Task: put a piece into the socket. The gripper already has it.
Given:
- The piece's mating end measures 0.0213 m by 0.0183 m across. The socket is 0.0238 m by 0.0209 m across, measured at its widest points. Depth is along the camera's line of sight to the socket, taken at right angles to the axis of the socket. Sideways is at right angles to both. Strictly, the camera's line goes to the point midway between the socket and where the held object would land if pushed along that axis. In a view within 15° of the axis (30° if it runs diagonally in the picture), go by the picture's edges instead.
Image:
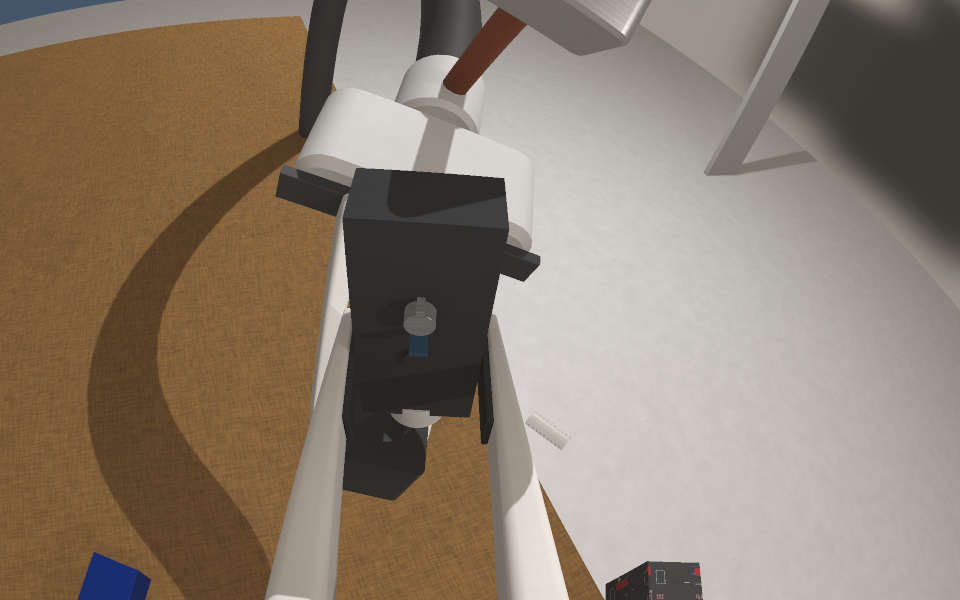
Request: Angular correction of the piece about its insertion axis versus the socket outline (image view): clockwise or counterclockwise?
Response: clockwise

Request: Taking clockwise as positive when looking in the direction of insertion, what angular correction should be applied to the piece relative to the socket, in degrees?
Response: 3°

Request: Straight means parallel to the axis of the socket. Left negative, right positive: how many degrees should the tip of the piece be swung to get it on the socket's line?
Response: -17°

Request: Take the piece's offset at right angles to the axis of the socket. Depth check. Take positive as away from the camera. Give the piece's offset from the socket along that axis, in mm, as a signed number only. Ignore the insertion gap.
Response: +4.3

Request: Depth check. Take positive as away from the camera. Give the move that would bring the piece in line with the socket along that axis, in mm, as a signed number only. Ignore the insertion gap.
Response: -4.3

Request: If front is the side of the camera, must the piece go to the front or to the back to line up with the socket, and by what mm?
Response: To the front, 4.3 mm.

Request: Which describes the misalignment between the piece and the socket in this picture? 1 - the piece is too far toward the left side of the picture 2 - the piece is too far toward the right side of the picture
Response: 2
